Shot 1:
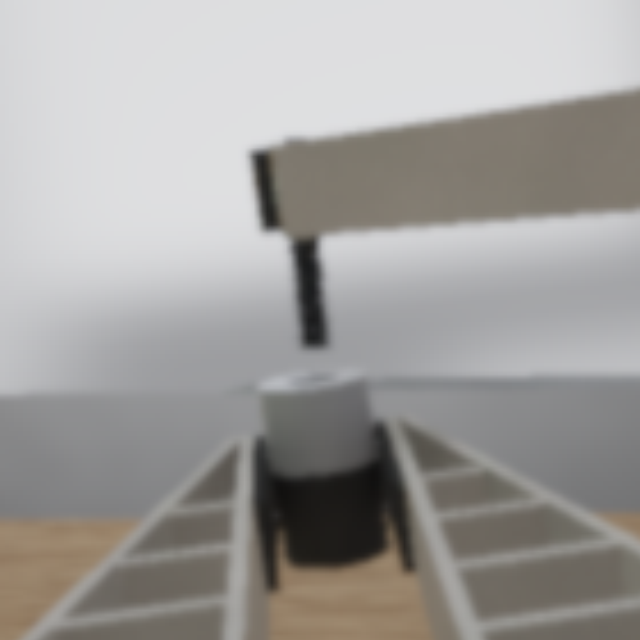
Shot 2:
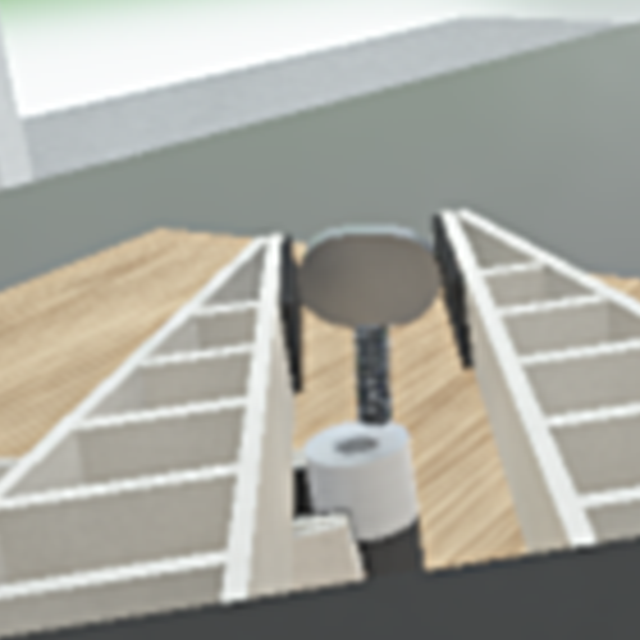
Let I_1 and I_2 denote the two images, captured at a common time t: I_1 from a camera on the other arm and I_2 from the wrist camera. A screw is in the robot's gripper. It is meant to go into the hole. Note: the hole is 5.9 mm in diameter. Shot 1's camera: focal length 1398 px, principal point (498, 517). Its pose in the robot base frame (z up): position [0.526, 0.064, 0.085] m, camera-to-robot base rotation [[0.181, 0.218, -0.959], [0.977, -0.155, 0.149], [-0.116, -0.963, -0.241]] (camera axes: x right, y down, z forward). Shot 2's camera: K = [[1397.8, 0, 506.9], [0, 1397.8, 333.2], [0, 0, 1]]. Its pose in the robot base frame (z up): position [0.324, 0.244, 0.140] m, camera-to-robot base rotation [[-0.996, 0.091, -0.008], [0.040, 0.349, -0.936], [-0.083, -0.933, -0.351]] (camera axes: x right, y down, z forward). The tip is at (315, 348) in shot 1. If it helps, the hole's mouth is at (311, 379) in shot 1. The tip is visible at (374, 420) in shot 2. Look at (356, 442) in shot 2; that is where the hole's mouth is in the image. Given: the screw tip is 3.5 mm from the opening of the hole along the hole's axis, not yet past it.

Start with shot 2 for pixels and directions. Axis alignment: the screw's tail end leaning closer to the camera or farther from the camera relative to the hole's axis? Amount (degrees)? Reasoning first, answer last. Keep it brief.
If it were straight, the screw would be seen about 67° from end-on
It's seen about 63° from end-on
Its tail end leans 67 - 63 = 4° closer to the camera, so its tip points farther from the camera
Answer: Closer, 4°
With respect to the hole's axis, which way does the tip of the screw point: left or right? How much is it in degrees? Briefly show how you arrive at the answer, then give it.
Tip at (374, 420)
20 mm back along its center line: (369, 281)
If it were straight, that would be at (354, 279)
The difference has a component of 14.8 px right
At about 7.8 px/mm, that's 14.8 / 7.8 = 1.9 mm
Its tail end leans asin(1.9 / 20) = 5° that way, so its tip points left
Answer: Left, 5°
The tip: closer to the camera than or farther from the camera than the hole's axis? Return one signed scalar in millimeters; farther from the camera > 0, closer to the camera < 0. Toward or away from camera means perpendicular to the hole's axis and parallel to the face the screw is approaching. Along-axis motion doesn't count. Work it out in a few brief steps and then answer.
Shot 2: tip at (374, 420), hole at (356, 442)
Shot 1: tip at (315, 348), hole at (311, 379)
Let g be the gap along the axis, d the offset away from shot 2's camera, and s the offset to the right in shot 2
s ≈ 2.9 mm
In shot 2 it looks 2.5 mm out along the axis: 0.91 g + 0.41 d = 2.5
In shot 1 it looks 1.1 mm across the axis (right is positive): -0.99 d - 0.15 s = 1.1
Solving: g = 3.4 mm, d = -1.6 mm
Answer: -1.6
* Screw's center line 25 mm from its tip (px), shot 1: (295, 154)
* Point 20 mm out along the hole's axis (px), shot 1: (288, 223)
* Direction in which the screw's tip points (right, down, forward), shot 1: [0.08, 0.98, 0.15]
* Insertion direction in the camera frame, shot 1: [0.11, 0.96, 0.26]
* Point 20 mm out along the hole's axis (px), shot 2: (335, 304)
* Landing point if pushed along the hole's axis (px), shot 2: (378, 443)
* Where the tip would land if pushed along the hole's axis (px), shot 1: (319, 374)
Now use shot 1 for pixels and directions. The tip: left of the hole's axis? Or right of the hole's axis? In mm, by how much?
Right, 1.1 mm
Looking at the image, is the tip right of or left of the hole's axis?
Right
